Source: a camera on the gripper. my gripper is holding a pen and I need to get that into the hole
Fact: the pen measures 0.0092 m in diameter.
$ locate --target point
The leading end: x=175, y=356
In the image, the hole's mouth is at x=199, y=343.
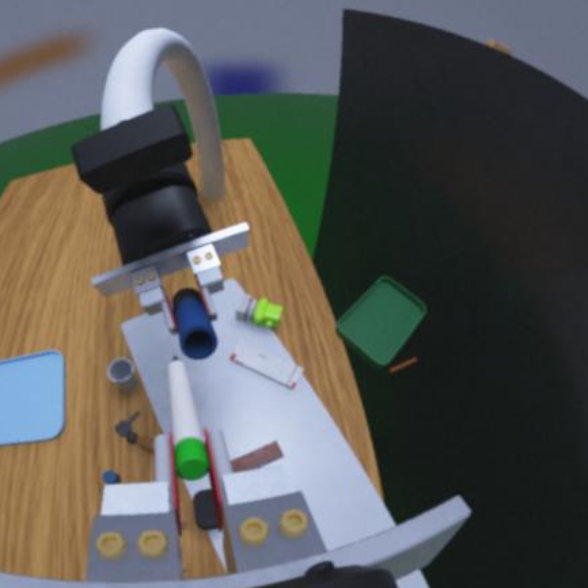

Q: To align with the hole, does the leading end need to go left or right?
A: right

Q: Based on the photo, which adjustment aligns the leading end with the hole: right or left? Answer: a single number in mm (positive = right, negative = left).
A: 14.2

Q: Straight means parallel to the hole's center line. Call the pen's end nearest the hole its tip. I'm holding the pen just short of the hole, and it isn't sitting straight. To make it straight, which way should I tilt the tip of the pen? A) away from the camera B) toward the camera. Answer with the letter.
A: B

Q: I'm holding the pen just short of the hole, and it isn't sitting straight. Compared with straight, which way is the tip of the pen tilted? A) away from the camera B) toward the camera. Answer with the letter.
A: A

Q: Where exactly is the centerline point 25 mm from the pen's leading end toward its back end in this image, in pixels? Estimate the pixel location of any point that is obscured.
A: x=177, y=372

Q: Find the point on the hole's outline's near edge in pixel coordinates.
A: x=196, y=330

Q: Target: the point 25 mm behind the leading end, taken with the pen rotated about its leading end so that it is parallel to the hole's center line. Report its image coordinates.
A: x=177, y=381

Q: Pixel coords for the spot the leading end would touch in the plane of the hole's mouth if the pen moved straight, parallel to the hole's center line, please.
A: x=174, y=350
